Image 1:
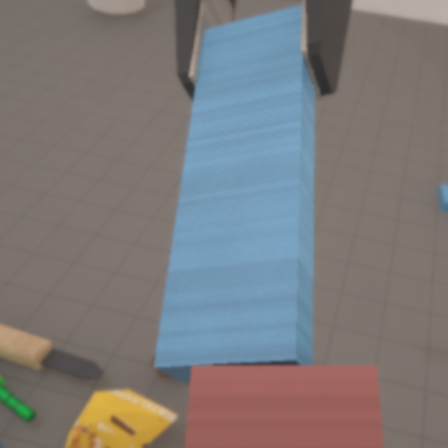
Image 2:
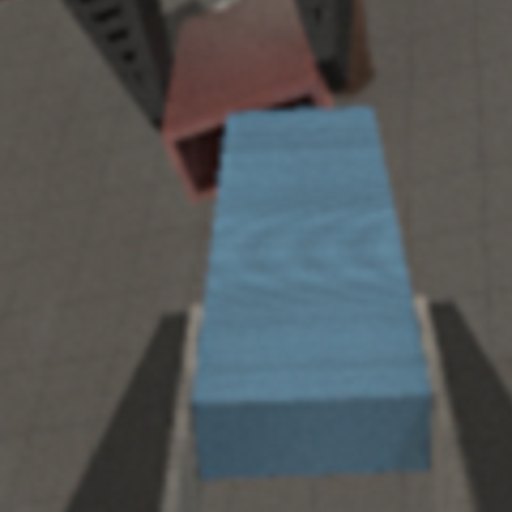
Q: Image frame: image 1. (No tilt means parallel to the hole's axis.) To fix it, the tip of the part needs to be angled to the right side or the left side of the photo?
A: It needs to be angled to the right side.
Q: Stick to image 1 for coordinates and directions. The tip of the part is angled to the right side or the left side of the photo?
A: It is angled to the left side.
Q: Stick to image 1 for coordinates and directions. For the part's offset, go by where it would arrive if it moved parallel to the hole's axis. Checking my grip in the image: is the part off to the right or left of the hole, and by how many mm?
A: Left, 8.4 mm
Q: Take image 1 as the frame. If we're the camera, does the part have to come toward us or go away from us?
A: toward us
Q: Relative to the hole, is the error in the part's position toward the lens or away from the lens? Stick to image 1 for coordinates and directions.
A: Away from the lens
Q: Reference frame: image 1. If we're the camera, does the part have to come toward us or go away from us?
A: toward us
